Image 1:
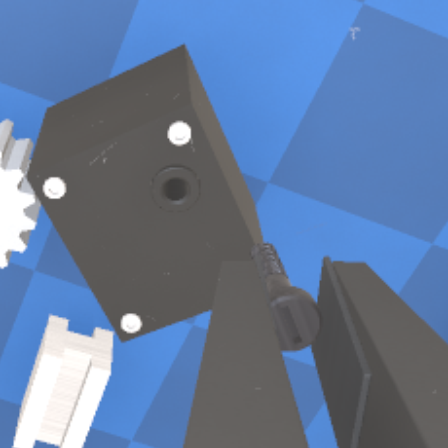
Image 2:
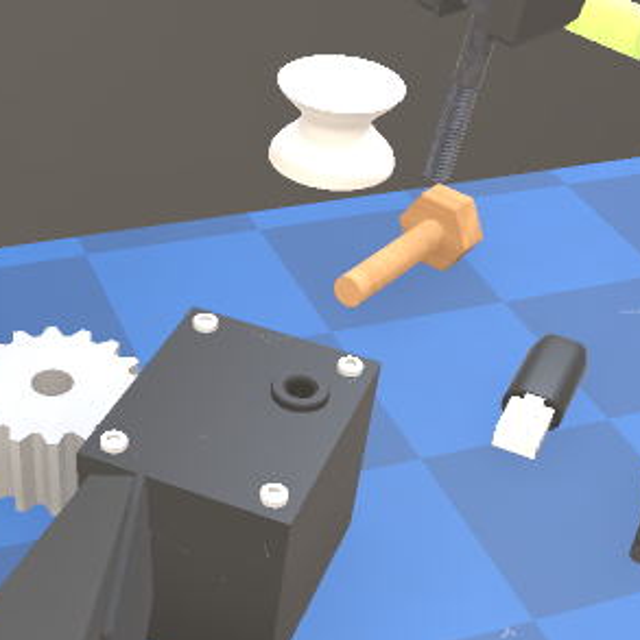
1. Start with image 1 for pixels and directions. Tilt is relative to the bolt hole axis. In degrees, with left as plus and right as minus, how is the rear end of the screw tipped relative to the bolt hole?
-1.9°

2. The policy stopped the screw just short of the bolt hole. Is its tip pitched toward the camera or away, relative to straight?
Its tip is pitched away from the camera.

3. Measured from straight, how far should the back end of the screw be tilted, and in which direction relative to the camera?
10.7°, away from the camera

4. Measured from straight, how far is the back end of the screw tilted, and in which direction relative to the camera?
10.7°, toward the camera

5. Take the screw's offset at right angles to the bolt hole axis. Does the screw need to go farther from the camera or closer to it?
Farther from the camera, by 8.6 mm.

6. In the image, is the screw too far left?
No
